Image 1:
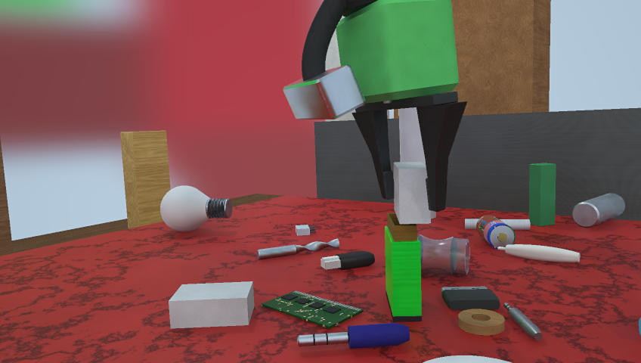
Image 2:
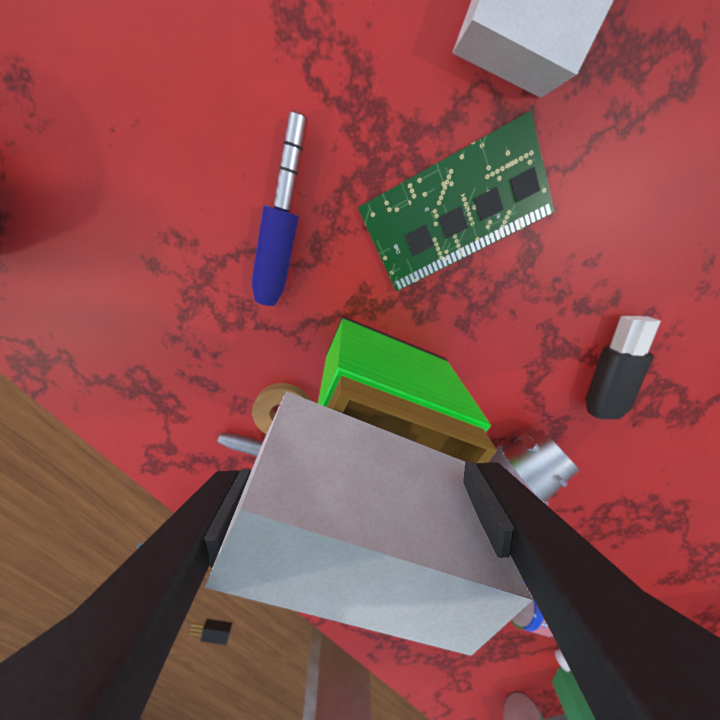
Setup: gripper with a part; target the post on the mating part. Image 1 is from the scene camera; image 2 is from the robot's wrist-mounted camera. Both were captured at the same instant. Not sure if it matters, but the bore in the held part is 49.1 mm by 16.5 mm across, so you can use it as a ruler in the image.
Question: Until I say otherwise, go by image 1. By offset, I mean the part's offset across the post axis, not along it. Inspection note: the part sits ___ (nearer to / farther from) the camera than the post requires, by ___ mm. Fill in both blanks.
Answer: Nearer to, 10.4 mm

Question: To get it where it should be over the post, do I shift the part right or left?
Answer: left

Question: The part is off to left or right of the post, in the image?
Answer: Right

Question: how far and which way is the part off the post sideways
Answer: 6.7 mm right
